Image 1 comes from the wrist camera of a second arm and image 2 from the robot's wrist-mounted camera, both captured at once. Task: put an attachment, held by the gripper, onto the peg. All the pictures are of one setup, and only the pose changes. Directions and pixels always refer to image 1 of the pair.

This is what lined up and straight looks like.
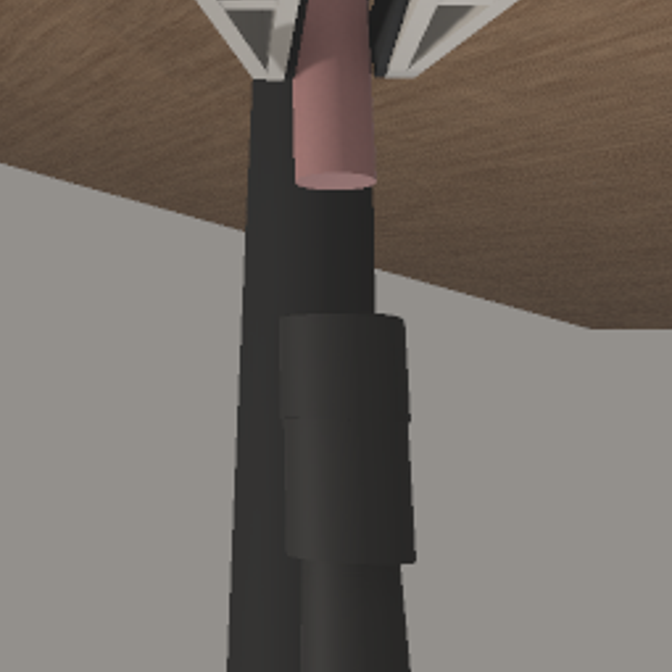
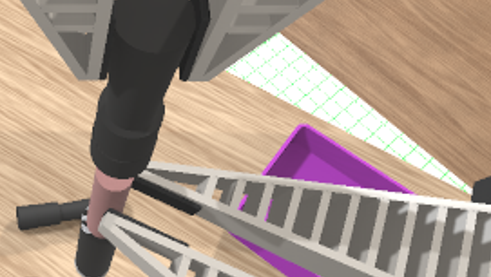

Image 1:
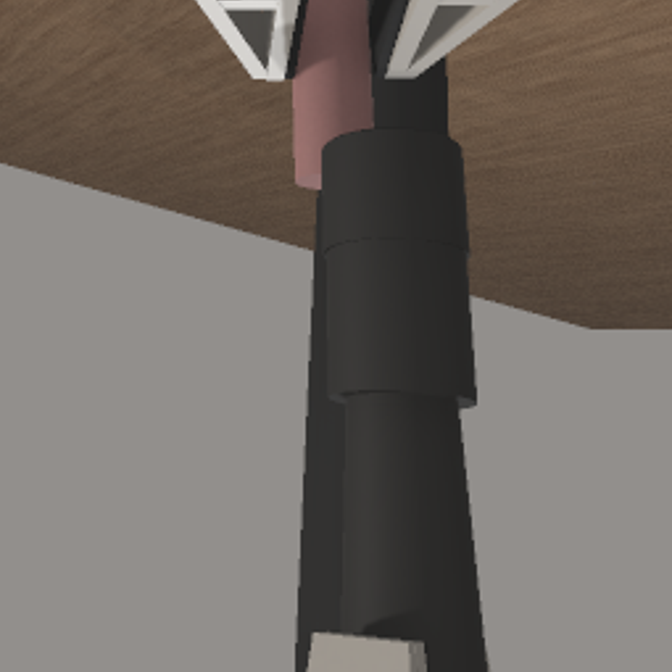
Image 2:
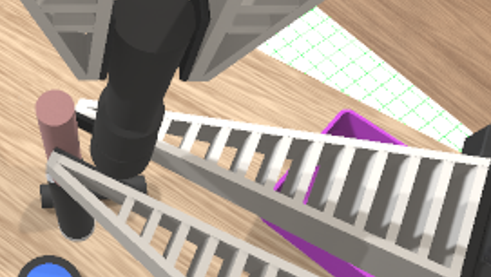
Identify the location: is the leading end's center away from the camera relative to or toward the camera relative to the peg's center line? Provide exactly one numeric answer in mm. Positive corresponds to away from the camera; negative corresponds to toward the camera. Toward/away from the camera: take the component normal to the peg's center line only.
-20.2

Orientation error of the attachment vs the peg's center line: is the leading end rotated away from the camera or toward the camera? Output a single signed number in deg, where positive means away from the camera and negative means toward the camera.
5

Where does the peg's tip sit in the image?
[335, 181]

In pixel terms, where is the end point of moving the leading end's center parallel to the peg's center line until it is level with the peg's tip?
[390, 142]

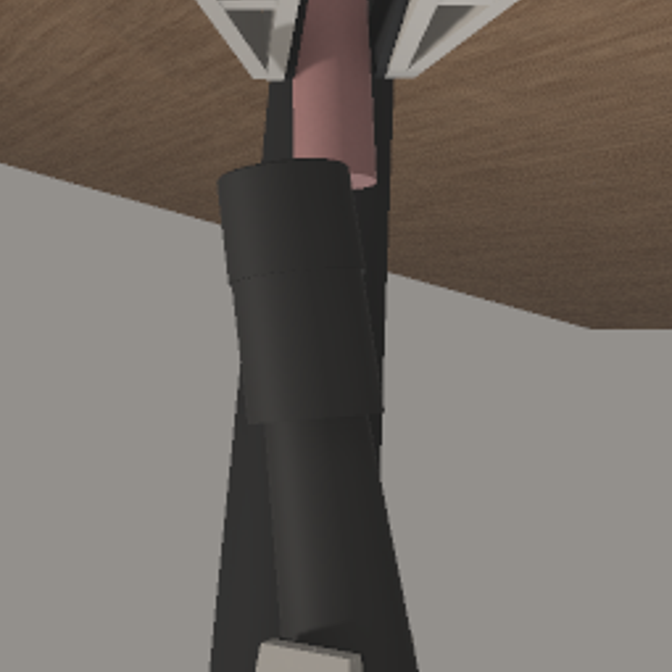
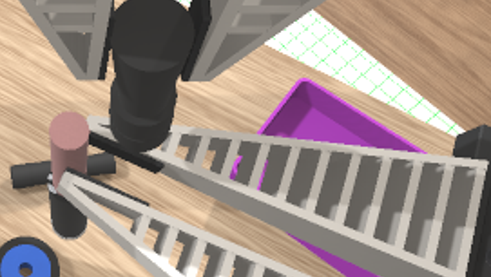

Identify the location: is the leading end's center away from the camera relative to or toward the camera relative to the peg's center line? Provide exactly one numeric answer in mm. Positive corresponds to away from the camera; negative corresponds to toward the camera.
-17.2

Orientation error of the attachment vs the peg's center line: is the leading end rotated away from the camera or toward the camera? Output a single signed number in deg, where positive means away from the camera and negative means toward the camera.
-1

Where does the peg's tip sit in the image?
[335, 181]

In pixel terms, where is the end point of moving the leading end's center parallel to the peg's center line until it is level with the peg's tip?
[281, 150]

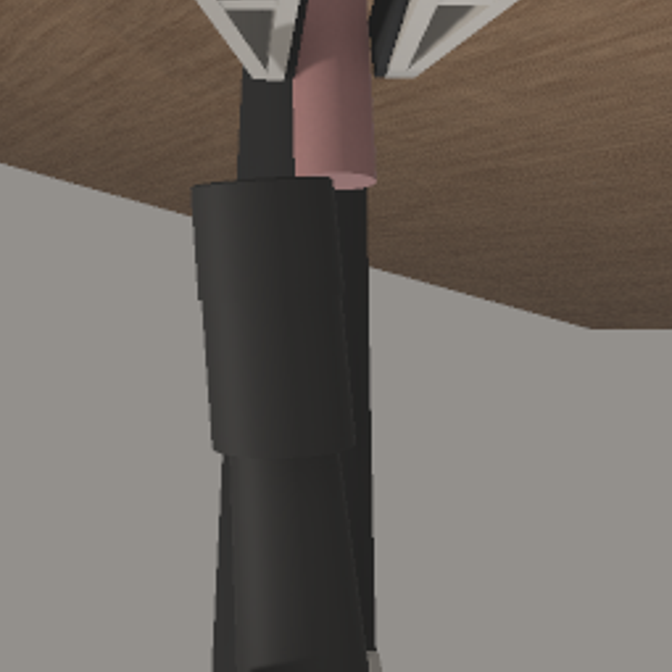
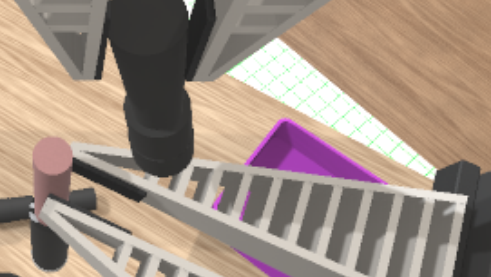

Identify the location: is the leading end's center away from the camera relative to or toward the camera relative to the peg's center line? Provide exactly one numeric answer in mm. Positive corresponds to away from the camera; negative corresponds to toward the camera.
-26.6

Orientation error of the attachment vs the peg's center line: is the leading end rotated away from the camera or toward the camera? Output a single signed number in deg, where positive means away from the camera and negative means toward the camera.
-9

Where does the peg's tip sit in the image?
[335, 181]

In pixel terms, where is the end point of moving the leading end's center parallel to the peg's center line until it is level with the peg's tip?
[260, 130]

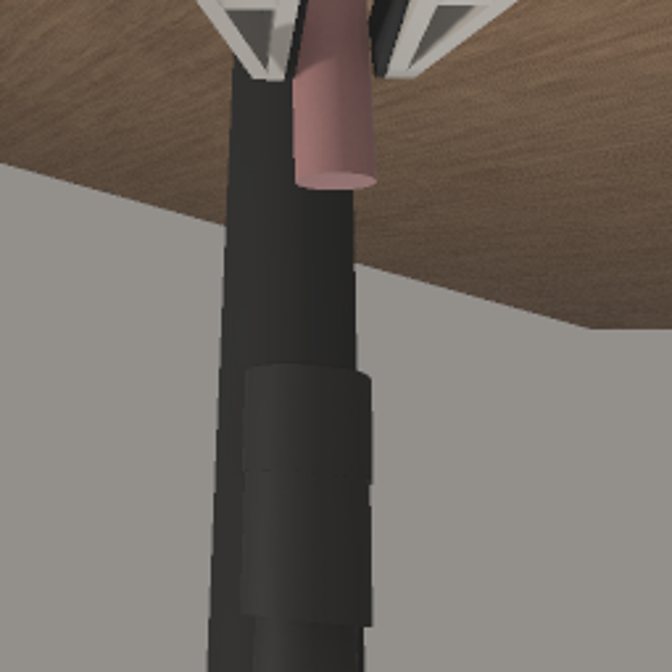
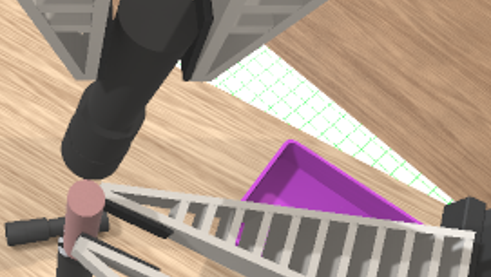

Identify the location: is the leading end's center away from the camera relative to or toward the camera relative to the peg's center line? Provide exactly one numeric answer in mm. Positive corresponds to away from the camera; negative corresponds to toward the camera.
1.1

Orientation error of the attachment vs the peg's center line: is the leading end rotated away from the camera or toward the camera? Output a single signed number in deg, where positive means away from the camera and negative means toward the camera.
7

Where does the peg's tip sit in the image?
[335, 181]

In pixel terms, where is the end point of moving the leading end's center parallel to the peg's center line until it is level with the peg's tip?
[302, 183]
